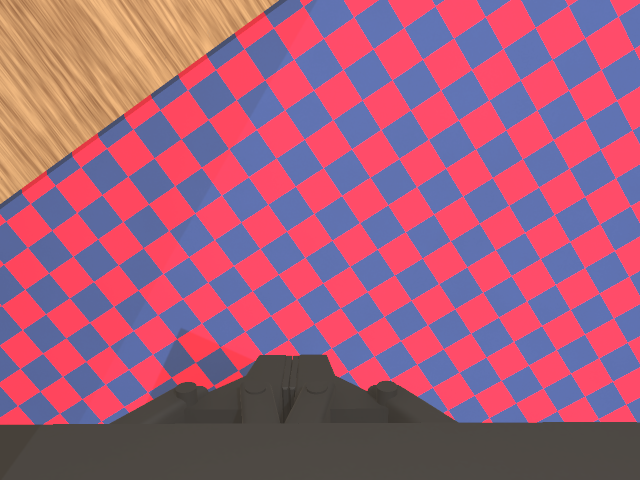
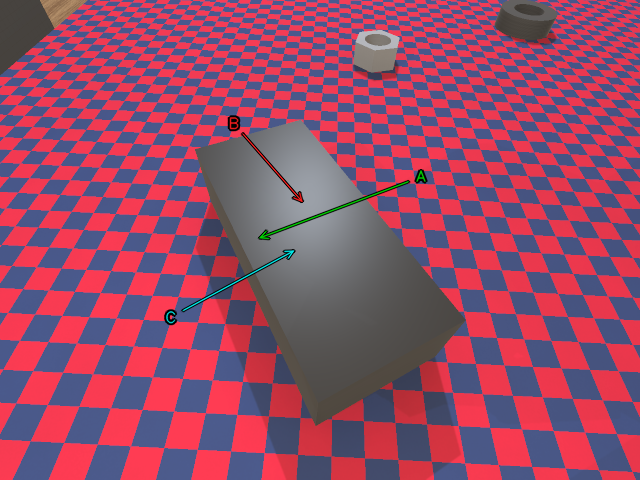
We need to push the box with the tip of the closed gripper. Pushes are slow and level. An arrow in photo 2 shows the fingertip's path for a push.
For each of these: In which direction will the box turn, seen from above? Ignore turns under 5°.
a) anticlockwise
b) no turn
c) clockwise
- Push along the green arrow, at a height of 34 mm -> a
